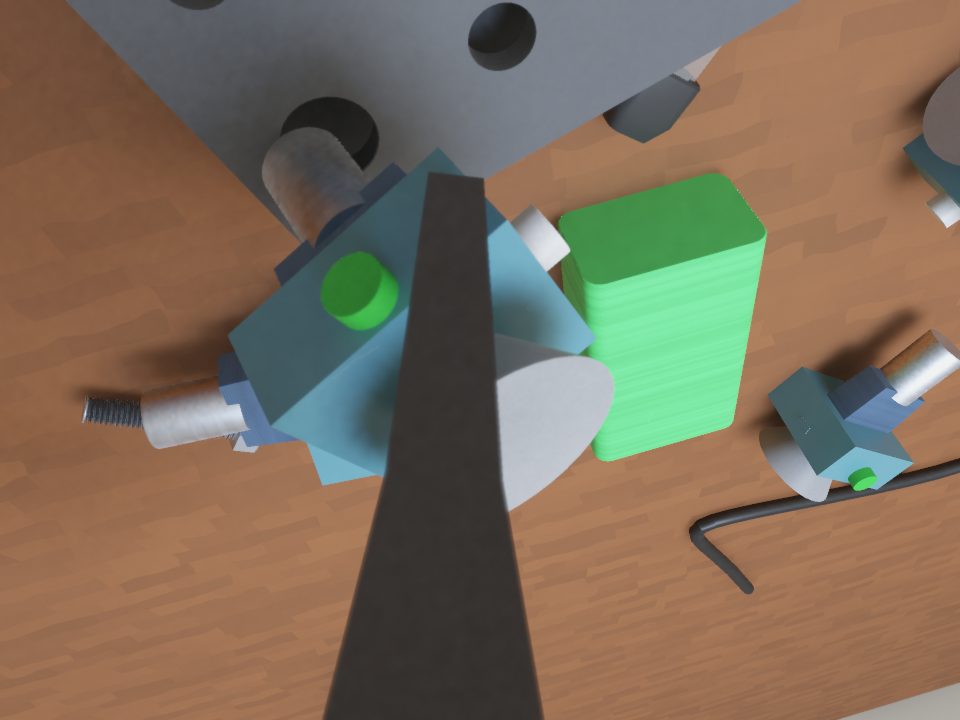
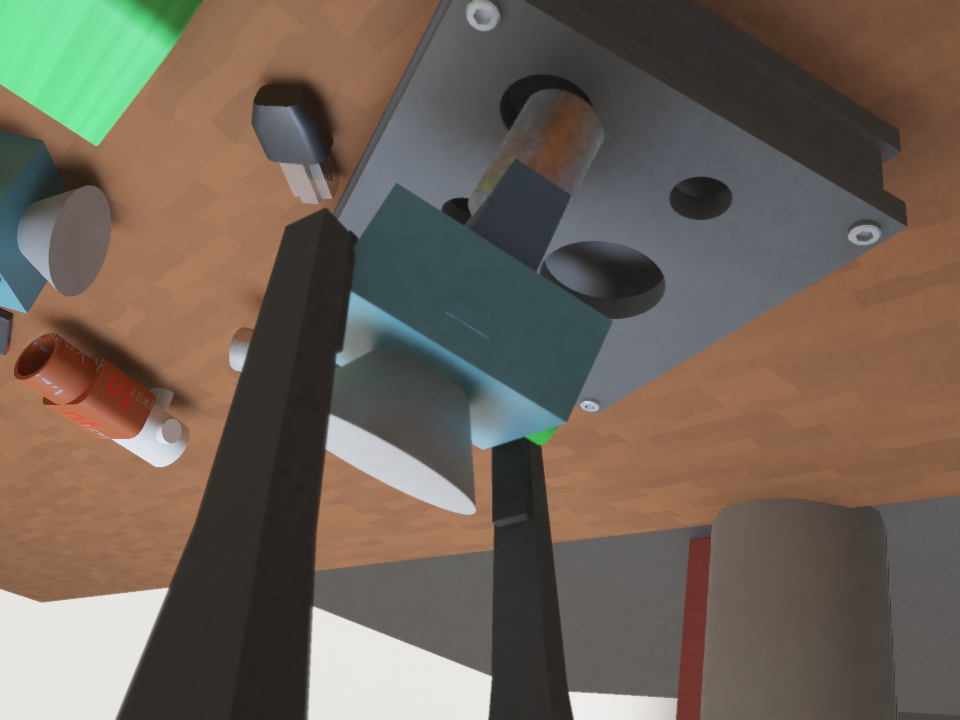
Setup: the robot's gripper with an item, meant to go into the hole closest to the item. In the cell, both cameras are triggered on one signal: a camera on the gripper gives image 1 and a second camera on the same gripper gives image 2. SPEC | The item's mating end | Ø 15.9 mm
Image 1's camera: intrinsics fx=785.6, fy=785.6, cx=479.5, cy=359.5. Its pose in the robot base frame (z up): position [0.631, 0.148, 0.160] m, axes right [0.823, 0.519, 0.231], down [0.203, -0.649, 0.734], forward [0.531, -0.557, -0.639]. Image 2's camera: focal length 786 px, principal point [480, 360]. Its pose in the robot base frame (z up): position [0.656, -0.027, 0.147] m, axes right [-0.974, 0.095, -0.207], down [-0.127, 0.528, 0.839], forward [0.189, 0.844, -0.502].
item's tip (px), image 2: [565, 119]
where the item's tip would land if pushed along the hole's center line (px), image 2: [570, 101]
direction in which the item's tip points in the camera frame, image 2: [0.45, -0.83, 0.32]
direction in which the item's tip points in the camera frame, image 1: [-0.51, -0.68, 0.54]
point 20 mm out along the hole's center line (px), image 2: [528, 190]
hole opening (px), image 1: [330, 141]
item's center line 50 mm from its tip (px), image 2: [440, 343]
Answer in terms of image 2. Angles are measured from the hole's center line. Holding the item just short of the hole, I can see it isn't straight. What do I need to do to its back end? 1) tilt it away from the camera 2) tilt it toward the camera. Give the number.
2
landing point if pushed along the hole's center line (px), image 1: [300, 148]
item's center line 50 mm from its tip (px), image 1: [430, 344]
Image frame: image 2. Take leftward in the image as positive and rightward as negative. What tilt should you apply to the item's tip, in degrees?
14°
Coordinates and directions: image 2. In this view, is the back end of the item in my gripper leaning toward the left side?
Yes
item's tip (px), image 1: [302, 164]
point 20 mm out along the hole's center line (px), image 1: [343, 206]
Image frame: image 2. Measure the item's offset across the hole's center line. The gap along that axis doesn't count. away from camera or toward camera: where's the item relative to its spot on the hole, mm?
toward camera, 4.4 mm
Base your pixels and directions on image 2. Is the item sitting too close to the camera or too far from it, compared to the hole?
Too close
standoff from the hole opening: 5.1 mm
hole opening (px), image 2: [546, 114]
